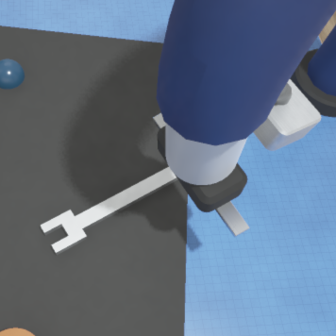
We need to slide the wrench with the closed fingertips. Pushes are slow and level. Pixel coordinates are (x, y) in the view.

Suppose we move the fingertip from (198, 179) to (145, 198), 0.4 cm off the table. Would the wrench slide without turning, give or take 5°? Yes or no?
Yes
